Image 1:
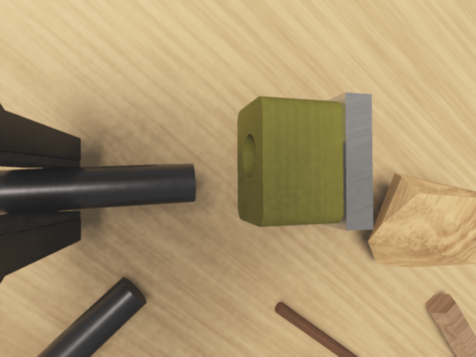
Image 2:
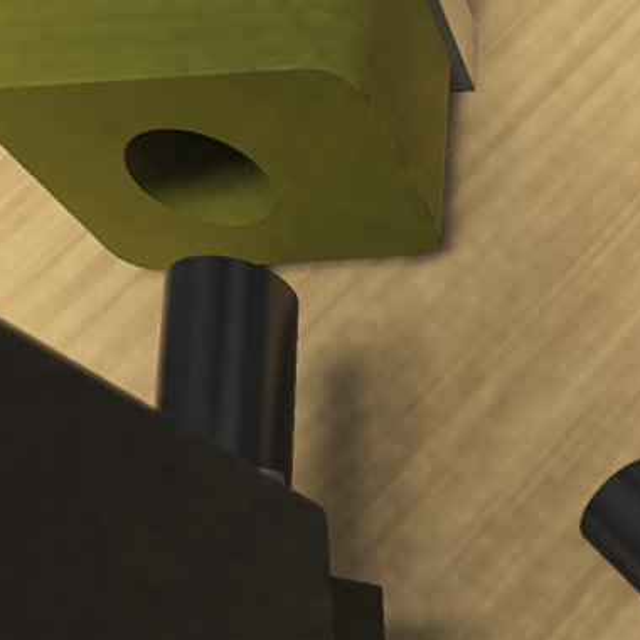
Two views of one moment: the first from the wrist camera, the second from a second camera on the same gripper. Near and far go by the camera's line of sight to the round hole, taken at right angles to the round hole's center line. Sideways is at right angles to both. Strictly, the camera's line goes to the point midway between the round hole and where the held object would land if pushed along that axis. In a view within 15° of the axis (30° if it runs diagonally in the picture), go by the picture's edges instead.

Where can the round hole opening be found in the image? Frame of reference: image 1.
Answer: (248,155)

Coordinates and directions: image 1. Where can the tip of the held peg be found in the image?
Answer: (193,182)

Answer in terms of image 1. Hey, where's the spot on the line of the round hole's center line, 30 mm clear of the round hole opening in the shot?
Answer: (178,154)

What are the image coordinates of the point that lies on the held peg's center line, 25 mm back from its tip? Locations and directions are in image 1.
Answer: (125,185)

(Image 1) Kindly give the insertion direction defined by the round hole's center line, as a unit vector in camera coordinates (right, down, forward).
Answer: [0.96, 0.00, 0.27]

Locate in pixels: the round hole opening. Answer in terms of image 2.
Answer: (201,180)

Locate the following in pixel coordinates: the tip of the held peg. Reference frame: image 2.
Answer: (233,293)

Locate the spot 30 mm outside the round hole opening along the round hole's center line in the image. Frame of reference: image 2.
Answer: (176,363)

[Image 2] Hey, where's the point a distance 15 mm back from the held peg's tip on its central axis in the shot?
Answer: (227,397)

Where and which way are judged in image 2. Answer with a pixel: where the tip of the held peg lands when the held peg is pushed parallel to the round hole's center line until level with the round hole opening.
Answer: (252,135)

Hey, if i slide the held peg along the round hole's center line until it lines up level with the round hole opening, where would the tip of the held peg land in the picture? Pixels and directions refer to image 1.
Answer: (254,182)

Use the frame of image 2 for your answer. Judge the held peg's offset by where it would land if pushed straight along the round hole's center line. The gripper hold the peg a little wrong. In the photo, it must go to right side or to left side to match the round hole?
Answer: Left side

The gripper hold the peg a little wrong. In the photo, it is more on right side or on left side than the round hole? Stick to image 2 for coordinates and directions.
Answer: Right side

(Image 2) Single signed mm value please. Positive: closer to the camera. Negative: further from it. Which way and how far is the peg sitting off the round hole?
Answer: 12.4

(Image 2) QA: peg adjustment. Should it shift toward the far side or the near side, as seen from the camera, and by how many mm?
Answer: Far side, 12.4 mm

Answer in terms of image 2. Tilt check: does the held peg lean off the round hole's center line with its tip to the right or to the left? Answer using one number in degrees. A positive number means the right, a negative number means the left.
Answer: -3

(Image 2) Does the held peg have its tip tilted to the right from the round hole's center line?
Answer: no
